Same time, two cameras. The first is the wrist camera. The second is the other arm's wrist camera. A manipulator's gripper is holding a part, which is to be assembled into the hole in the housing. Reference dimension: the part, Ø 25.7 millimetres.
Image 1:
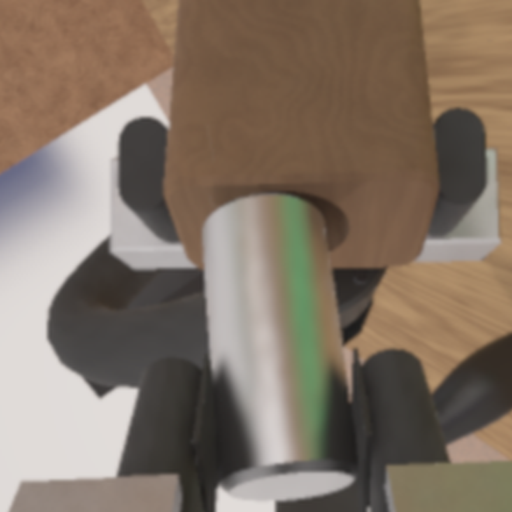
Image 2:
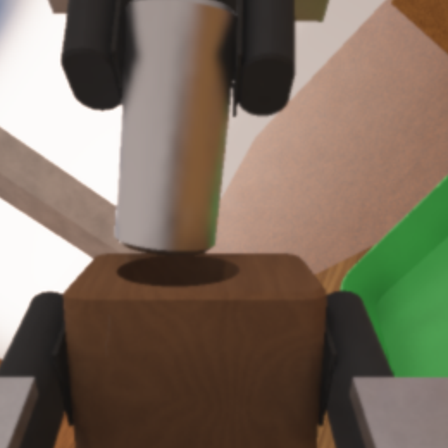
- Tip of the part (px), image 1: (263, 225)
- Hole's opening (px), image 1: (283, 229)
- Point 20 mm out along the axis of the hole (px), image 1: (283, 310)
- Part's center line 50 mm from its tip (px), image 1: (288, 456)
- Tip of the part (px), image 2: (164, 245)
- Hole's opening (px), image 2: (178, 269)
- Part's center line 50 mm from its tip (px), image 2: (182, 33)
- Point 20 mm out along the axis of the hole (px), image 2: (177, 185)
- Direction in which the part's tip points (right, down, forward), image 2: [-0.10, 0.96, 0.27]
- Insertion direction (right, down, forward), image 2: [0.00, 0.96, 0.27]
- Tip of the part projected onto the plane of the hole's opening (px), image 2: (165, 260)
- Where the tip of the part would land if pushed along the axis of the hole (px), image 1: (263, 208)
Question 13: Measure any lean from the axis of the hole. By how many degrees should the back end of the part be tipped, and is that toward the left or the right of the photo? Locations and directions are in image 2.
5.8°, toward the left.
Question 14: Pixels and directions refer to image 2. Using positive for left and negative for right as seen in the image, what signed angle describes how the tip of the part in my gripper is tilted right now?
5.8°
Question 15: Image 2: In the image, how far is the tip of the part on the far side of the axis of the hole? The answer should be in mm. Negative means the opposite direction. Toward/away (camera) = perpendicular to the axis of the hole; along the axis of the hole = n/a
+8.8
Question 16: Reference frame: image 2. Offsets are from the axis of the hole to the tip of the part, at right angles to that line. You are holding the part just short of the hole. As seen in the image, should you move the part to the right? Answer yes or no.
Yes
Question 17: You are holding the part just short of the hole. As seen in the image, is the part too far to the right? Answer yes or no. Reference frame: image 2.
No
